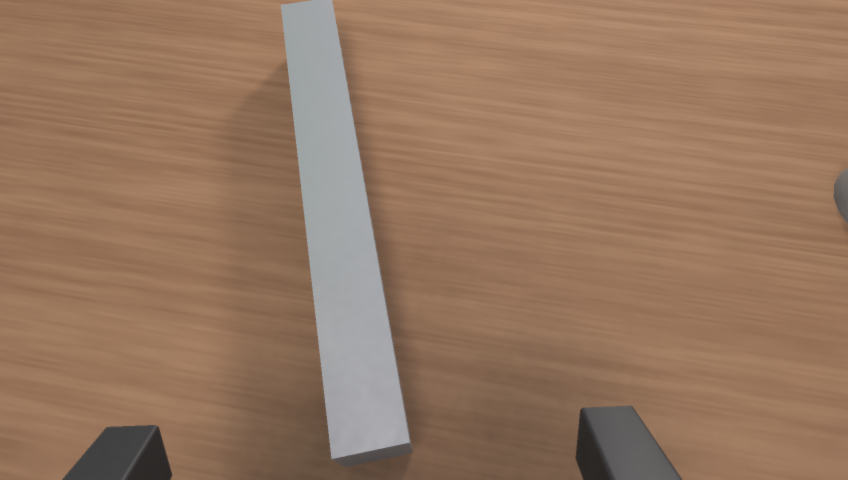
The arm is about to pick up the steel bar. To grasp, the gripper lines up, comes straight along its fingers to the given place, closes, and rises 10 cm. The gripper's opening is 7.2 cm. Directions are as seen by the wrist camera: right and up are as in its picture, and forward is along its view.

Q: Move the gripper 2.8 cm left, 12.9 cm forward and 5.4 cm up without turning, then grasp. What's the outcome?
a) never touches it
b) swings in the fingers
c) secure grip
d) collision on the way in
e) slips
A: c

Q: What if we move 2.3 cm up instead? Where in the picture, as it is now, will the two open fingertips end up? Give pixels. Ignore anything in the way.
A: [165, 320] and [577, 304]

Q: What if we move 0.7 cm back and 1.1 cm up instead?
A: [146, 397] and [589, 379]
